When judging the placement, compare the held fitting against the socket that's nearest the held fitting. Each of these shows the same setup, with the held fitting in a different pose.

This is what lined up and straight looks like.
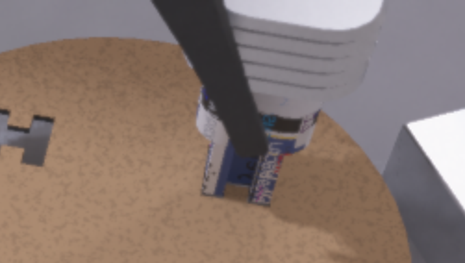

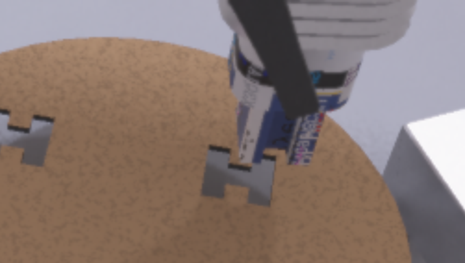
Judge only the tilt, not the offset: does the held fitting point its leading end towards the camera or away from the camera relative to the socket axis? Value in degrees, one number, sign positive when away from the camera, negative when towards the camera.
0
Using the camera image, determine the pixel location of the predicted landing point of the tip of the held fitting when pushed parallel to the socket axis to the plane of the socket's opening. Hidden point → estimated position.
[260, 178]

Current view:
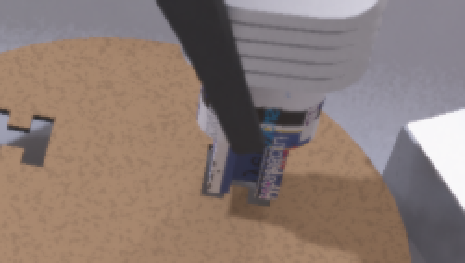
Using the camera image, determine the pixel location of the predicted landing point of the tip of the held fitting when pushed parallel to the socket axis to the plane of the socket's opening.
[239, 189]

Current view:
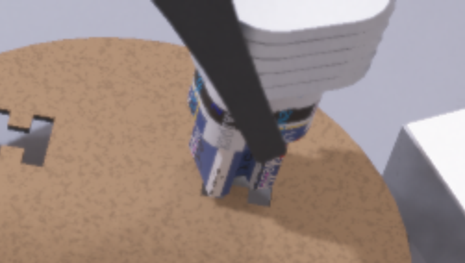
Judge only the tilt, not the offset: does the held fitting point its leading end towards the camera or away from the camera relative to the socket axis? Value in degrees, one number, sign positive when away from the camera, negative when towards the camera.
1
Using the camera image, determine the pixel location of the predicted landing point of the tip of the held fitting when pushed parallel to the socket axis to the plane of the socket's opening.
[228, 173]

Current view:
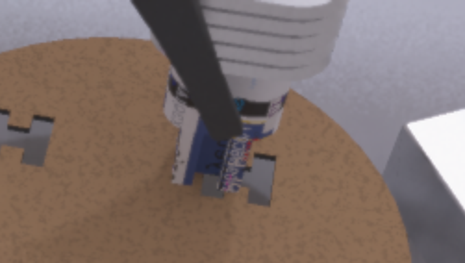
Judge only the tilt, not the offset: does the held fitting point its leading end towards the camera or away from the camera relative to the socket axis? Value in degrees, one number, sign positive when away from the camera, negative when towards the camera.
-2
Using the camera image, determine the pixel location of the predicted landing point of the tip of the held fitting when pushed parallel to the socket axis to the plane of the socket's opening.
[205, 170]

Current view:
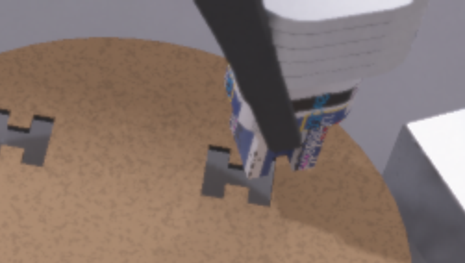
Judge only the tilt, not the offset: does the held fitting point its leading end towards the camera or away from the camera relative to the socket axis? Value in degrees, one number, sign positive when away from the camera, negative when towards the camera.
6
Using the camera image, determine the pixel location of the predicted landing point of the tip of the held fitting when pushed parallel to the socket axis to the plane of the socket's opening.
[261, 178]

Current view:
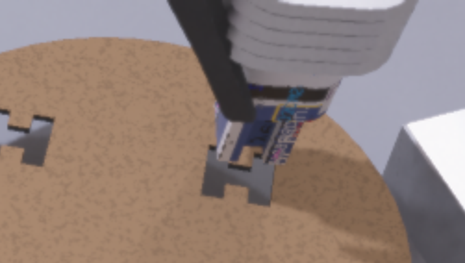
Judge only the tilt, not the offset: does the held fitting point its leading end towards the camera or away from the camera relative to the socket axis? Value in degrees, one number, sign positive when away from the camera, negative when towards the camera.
5
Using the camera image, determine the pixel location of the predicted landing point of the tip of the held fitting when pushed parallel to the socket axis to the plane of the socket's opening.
[241, 163]

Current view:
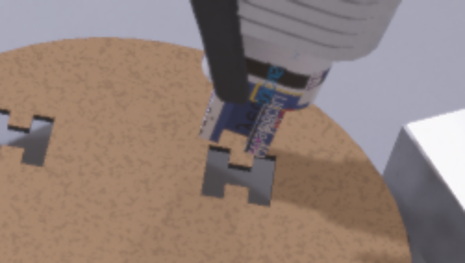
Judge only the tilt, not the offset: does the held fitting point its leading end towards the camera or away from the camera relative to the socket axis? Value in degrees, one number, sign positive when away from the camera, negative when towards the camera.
3
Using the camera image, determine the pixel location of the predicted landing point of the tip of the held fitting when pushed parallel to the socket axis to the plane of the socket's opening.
[227, 164]
